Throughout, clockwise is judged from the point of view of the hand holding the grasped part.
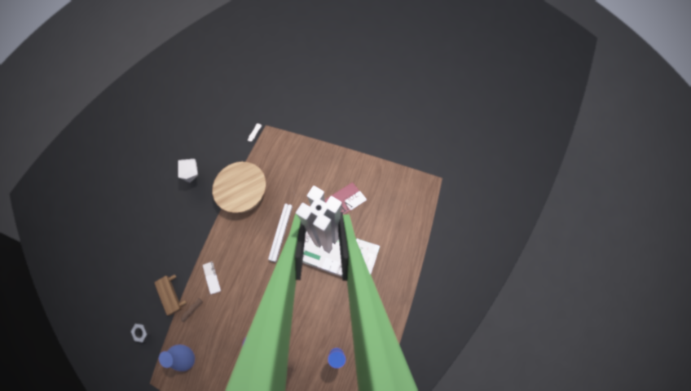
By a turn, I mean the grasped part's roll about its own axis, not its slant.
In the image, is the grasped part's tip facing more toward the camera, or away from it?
Away
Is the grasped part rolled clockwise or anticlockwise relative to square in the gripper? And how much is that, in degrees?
31° clockwise
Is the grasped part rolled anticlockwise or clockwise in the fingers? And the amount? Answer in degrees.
31° clockwise
